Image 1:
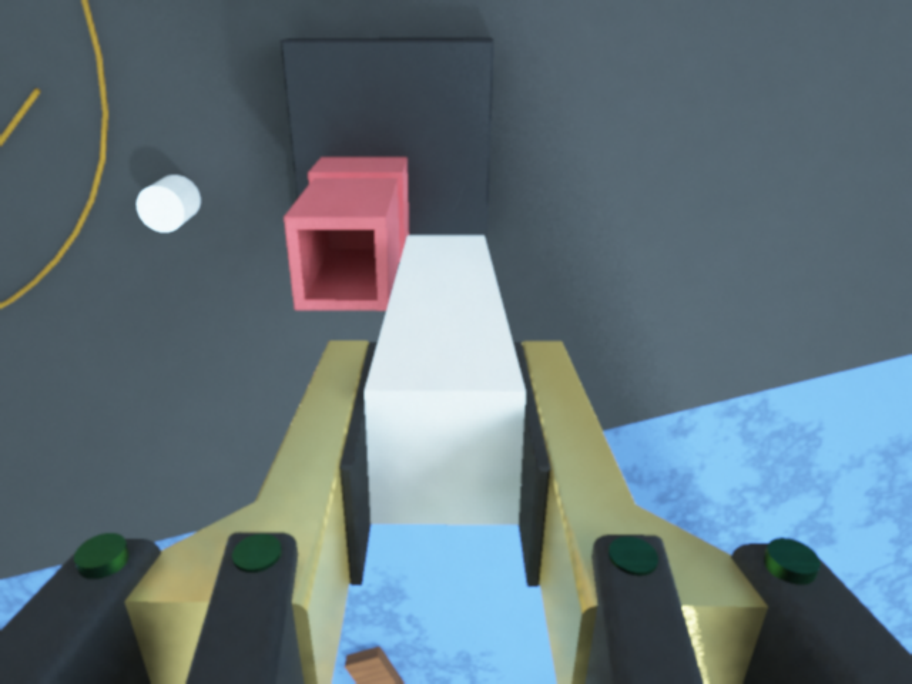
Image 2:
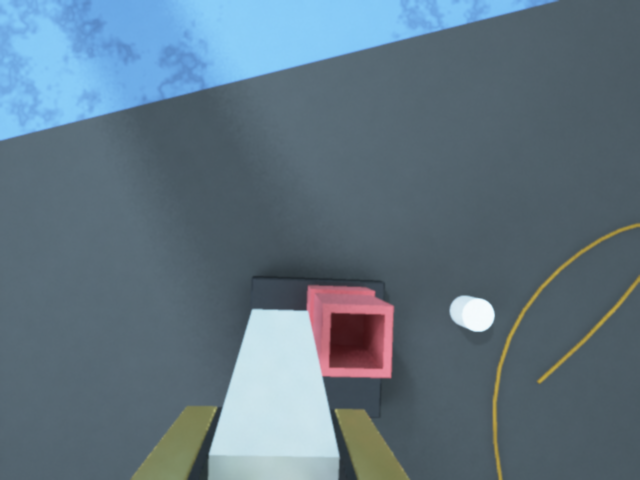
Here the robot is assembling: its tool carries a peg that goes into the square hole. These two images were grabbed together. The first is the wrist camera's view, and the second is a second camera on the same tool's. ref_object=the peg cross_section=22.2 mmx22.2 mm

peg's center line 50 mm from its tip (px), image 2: (277, 388)
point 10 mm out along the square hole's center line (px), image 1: (333, 278)
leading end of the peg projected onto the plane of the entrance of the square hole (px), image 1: (445, 269)

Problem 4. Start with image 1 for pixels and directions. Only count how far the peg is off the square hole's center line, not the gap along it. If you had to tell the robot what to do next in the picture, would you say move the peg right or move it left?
I'd say move it left.

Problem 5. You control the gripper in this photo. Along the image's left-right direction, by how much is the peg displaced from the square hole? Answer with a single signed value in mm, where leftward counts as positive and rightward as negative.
-31.7 mm
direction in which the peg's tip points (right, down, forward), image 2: [-0.05, -0.08, 1.00]
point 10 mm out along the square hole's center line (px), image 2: (361, 346)
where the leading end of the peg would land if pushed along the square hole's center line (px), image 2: (279, 335)

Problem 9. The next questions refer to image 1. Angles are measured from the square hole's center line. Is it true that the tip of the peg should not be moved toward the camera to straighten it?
No
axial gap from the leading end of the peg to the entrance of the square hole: 3.2 mm
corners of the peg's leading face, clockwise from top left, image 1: (407, 236), (484, 236), (482, 309), (408, 308)
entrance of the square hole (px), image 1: (338, 265)
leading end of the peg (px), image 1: (445, 273)
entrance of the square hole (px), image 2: (357, 340)
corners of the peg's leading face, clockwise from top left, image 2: (252, 309), (307, 311), (305, 364), (250, 363)
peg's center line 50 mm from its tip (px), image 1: (445, 331)
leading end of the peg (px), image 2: (279, 337)

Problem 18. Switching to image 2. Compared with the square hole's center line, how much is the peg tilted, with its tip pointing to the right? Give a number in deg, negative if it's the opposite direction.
0

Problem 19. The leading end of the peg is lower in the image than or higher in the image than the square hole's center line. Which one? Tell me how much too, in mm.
higher, 2.4 mm

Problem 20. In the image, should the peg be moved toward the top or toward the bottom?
Bottom
